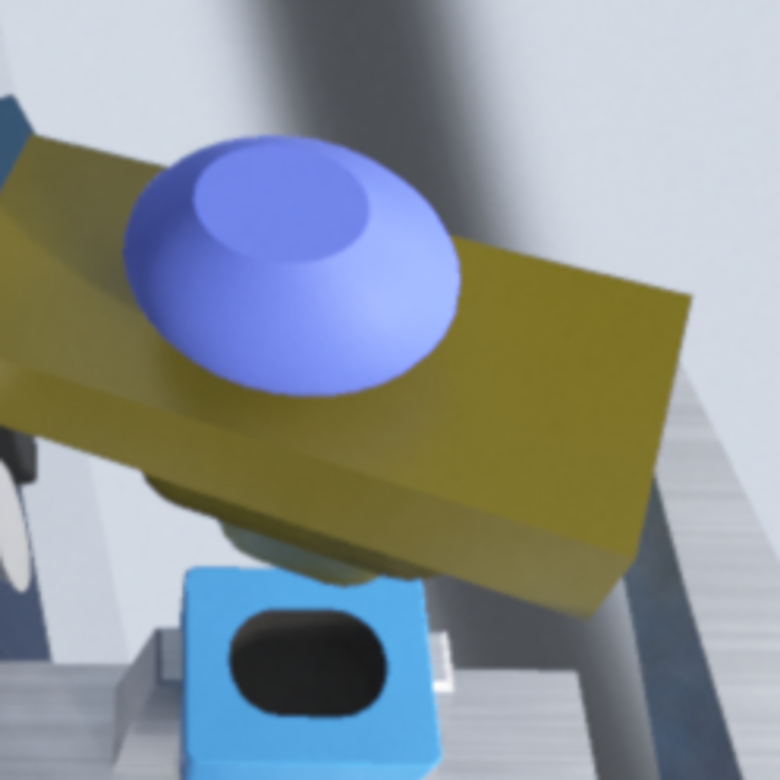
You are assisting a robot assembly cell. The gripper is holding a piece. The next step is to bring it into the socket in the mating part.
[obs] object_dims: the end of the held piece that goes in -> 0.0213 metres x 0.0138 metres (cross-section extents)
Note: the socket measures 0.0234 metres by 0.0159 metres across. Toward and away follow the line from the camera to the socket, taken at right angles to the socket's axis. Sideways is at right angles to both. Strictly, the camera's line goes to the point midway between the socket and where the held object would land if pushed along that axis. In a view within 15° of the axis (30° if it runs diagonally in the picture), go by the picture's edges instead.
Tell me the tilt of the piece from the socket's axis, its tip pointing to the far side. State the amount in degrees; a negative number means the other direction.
8

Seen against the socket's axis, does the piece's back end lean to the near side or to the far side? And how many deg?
8° to the near side

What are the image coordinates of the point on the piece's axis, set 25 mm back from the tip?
(301, 428)

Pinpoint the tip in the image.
(309, 516)

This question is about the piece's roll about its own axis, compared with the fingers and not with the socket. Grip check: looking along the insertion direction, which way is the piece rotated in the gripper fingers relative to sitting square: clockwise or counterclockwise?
Clockwise

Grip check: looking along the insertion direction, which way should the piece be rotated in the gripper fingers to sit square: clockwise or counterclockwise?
Counterclockwise

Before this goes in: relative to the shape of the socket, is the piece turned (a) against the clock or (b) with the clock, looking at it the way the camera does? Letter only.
b

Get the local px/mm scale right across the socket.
7.0

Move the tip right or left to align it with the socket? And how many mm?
6.2 mm right

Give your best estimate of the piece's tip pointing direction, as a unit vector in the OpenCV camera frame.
[0.15, 0.48, 0.87]

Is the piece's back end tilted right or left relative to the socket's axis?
left

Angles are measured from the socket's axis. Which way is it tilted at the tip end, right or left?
right

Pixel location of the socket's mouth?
(308, 661)

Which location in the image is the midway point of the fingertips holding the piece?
(286, 341)

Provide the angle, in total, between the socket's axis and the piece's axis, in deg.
10
